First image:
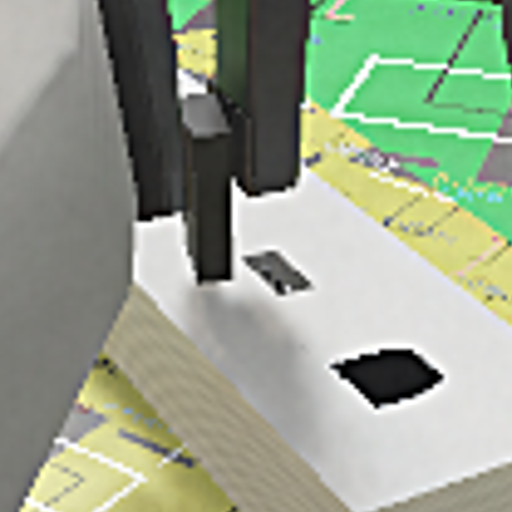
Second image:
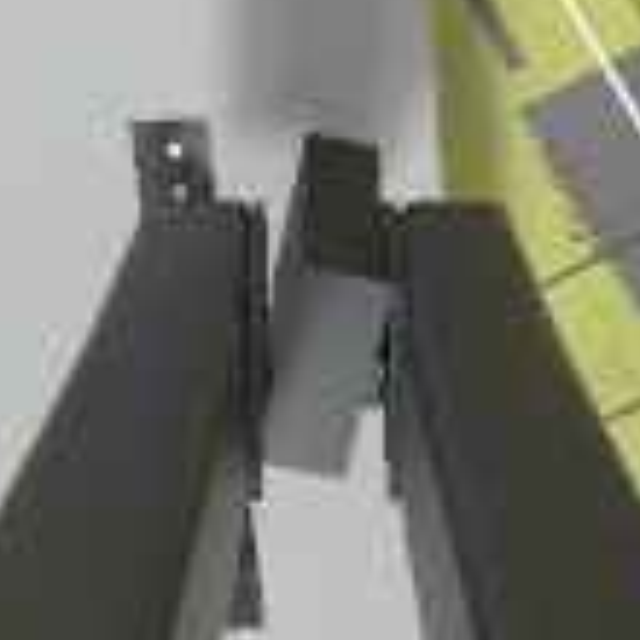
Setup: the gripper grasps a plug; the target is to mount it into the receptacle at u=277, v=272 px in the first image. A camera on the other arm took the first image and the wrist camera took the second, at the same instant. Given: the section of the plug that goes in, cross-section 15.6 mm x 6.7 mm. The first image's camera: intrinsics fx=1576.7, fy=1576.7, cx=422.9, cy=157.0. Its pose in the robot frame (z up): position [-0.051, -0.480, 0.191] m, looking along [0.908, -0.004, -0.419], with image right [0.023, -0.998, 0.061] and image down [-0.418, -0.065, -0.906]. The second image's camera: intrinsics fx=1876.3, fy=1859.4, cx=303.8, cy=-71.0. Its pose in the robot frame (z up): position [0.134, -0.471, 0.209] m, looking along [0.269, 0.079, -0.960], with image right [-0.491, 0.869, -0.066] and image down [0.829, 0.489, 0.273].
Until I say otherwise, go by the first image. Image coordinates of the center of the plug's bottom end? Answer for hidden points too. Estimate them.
[208, 261]
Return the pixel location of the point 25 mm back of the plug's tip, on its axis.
[202, 138]
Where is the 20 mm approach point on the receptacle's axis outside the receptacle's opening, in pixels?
[279, 176]
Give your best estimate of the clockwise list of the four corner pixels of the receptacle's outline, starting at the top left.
[239, 258], [274, 249], [316, 286], [281, 296]
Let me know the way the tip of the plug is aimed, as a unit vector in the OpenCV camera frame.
[-0.02, 0.89, 0.45]
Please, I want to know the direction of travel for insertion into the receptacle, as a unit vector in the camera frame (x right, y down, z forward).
[-0.06, 0.91, 0.42]
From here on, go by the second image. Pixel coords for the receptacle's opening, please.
[177, 198]
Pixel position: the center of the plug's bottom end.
[324, 214]
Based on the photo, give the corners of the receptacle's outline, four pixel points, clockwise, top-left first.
[128, 121], [206, 116], [224, 273], [148, 277]
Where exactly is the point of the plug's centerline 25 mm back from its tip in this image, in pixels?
[323, 345]
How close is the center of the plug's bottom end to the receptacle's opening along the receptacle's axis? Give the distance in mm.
5.9 mm
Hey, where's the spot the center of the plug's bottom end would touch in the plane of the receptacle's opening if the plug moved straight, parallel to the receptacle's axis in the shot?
[327, 188]
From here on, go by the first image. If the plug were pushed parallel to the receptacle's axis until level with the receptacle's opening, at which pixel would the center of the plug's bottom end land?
[208, 289]
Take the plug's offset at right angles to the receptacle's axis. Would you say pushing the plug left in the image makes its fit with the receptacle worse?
Yes
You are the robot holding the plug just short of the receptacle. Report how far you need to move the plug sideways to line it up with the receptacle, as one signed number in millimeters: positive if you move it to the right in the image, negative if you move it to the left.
+12.7 mm
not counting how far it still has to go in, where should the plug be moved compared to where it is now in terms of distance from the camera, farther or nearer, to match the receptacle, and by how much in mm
farther, 6.8 mm
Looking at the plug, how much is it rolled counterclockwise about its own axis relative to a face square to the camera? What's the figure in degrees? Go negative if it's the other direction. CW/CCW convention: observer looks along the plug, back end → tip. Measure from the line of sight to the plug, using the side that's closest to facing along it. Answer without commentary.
7.5
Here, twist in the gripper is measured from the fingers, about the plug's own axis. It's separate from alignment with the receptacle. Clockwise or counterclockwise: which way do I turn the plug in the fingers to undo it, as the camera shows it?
counterclockwise
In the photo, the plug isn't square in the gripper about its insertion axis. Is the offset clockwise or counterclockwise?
Clockwise
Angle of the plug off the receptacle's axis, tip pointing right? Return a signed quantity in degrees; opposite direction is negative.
2.6
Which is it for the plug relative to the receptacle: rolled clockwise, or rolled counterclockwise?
clockwise
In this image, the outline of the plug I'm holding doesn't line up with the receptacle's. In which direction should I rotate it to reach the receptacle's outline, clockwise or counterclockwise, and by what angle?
Counterclockwise, 17.5°.
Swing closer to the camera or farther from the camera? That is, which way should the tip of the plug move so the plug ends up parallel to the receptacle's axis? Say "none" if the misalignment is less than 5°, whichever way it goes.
none
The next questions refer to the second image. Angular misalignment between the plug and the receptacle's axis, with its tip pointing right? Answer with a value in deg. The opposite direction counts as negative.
-2.8
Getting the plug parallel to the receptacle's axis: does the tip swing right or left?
right
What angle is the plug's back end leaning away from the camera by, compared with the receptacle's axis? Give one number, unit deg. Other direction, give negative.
-1.1
